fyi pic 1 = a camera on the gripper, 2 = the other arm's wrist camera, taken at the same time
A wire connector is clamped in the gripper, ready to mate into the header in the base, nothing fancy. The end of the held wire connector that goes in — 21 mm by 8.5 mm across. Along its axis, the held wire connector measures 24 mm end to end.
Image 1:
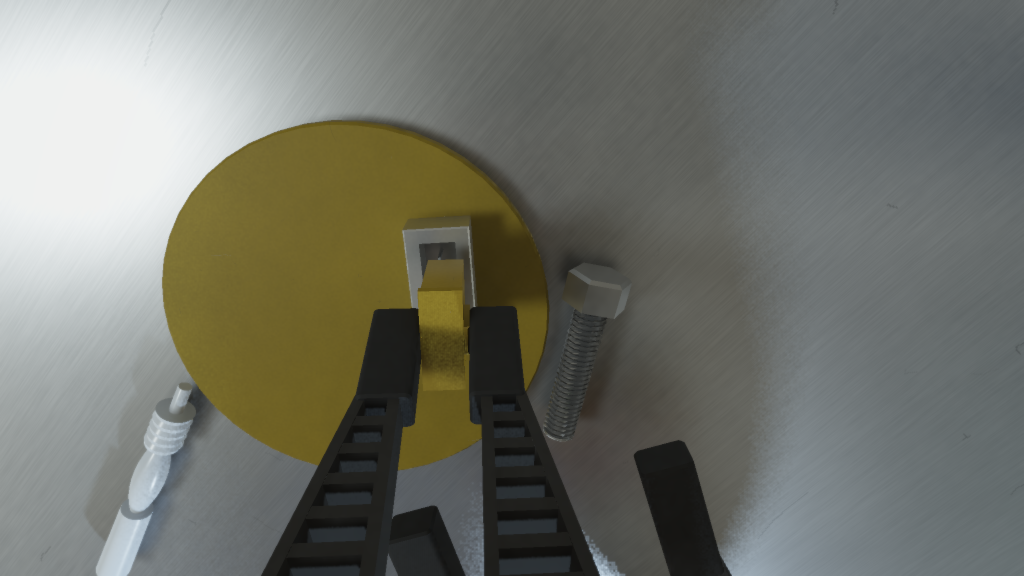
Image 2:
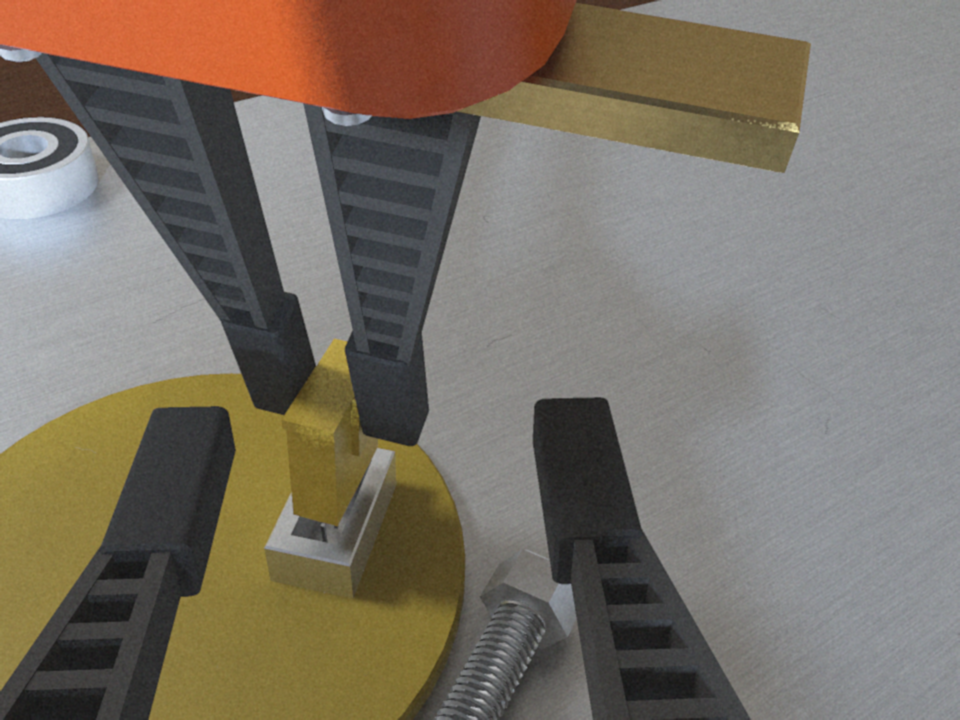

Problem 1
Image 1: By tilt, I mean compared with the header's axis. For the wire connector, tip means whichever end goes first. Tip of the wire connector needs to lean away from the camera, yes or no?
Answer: No

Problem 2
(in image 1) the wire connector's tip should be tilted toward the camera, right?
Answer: yes

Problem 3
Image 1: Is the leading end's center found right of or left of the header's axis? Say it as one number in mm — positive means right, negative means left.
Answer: +2.5

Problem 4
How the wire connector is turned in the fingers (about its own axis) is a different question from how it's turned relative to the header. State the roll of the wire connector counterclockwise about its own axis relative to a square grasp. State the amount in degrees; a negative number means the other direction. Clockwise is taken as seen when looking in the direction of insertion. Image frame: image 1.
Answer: 0

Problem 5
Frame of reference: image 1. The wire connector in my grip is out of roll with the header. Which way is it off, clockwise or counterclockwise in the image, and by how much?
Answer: Clockwise, by 3°.

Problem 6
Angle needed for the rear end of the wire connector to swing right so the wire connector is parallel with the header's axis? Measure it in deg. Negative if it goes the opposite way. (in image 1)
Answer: -1

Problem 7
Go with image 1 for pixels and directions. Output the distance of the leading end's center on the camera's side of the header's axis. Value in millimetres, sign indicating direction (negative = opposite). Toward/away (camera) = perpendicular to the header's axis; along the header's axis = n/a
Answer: -1.2

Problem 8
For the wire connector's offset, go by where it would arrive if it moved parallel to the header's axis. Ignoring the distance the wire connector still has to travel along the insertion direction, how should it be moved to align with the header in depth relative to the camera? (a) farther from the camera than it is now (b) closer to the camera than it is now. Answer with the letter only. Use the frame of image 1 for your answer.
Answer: b
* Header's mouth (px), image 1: (440, 282)
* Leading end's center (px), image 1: (447, 300)
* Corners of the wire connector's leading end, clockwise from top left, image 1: (428, 259), (463, 259), (466, 338), (432, 339)
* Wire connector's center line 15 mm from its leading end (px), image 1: (444, 324)
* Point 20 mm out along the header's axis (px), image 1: (433, 315)
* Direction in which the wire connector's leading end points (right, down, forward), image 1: [-0.05, -0.32, 0.94]
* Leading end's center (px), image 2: (337, 480)
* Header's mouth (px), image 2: (332, 496)
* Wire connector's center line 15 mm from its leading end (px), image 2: (335, 422)
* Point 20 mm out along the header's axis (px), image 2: (325, 424)
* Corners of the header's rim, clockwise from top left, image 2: (329, 451), (372, 460), (336, 544), (290, 535)
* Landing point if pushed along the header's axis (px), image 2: (340, 505)
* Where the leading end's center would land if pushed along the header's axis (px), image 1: (449, 288)

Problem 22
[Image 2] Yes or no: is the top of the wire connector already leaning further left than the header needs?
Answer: no

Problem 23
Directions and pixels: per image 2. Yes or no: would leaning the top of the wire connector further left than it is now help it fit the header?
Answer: yes
